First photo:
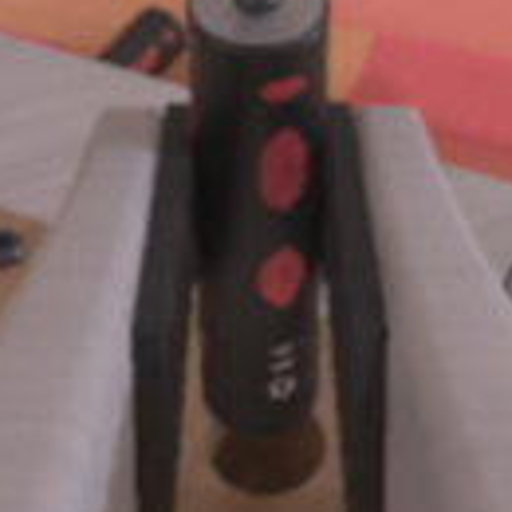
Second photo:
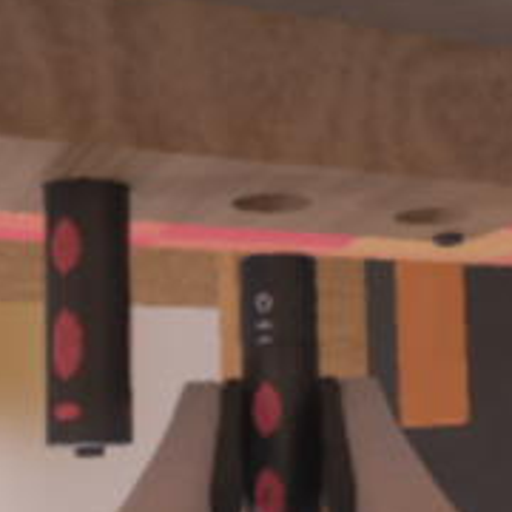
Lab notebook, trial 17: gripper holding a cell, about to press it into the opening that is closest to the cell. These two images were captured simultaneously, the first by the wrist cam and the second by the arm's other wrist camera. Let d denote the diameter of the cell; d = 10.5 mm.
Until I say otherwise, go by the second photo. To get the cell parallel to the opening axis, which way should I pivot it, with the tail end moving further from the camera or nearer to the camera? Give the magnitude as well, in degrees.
0°
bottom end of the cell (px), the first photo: [259, 390]
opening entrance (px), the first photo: [266, 443]
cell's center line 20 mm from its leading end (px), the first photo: [258, 234]
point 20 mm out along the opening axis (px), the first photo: [266, 297]
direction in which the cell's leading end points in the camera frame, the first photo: [0.02, 0.78, 0.62]
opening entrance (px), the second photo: [271, 203]
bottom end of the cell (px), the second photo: [277, 258]
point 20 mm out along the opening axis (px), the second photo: [275, 353]
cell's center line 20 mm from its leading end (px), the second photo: [281, 408]
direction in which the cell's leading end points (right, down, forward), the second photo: [-0.03, -1.00, 0.08]
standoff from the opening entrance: 7 mm
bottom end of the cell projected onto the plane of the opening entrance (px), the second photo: [276, 203]
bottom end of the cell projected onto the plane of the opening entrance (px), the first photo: [259, 440]
